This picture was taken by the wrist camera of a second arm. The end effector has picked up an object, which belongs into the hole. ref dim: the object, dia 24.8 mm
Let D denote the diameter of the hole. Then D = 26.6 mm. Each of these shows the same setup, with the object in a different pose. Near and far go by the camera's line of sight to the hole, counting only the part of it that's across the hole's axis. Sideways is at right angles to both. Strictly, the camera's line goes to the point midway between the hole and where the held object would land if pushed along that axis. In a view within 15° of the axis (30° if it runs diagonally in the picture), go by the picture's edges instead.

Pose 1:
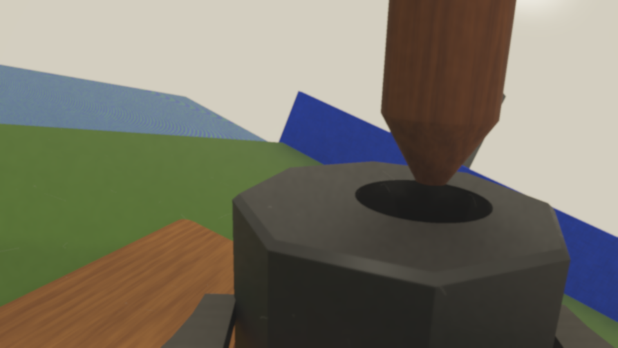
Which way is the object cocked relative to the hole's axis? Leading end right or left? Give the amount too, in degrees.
0°

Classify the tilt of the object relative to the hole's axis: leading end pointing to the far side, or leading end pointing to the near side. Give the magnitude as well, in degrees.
0°

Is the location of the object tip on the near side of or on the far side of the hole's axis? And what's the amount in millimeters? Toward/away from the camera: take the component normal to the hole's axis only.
13.0 mm to the far side
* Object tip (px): (431, 181)
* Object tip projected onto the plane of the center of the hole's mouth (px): (430, 182)
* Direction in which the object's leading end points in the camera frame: [-0.03, 0.96, 0.26]

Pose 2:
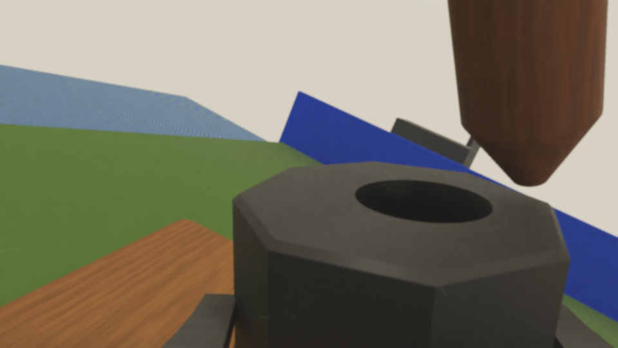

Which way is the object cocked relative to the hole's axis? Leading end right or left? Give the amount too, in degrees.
11° right

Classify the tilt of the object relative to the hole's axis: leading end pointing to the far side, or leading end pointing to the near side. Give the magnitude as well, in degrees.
17° to the far side

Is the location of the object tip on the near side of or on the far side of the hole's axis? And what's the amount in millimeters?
13.9 mm to the far side
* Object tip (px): (529, 178)
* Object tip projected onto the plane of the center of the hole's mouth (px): (527, 193)
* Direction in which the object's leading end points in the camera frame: [0.25, 0.86, 0.44]

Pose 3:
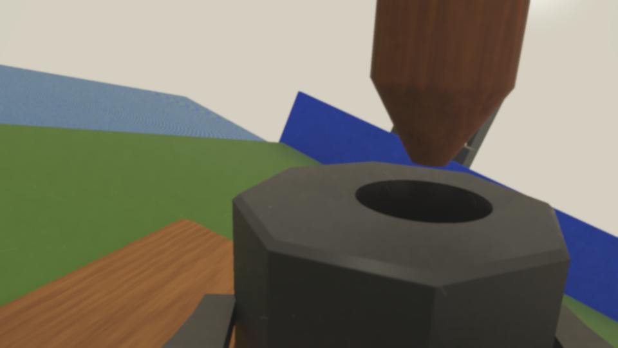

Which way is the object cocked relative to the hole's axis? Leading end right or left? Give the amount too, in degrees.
2° left

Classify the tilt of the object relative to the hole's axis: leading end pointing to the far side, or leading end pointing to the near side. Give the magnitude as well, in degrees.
1° to the far side

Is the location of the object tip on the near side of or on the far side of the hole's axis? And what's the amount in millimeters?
3.0 mm to the near side
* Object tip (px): (428, 161)
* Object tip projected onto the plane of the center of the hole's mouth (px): (424, 203)
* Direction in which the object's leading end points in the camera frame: [-0.05, 0.95, 0.30]
